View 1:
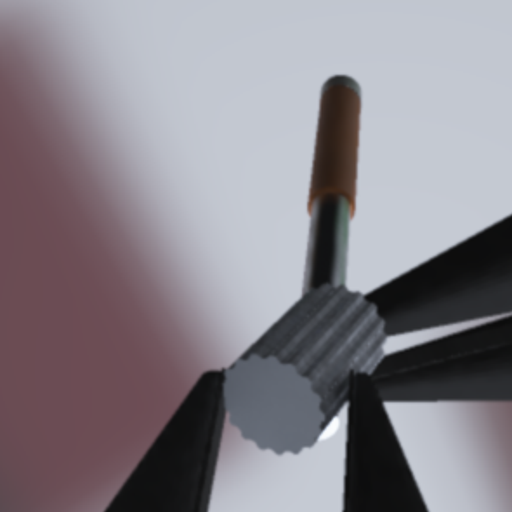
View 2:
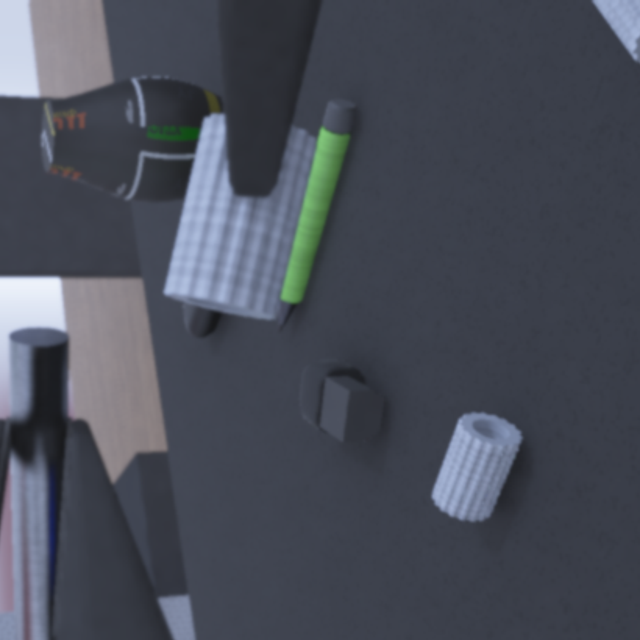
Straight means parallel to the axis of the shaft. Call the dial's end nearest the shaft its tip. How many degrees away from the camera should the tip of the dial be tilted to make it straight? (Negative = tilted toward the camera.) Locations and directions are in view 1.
-8°
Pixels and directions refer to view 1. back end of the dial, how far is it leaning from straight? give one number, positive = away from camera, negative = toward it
-8°
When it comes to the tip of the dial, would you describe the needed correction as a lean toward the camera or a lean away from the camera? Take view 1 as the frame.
Toward
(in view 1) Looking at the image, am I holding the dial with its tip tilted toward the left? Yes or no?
No
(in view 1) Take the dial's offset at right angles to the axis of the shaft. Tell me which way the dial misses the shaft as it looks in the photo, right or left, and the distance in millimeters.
Right, 3.2 millimeters
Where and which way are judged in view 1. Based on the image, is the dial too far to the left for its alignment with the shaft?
No
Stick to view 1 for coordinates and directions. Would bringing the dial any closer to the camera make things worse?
Yes
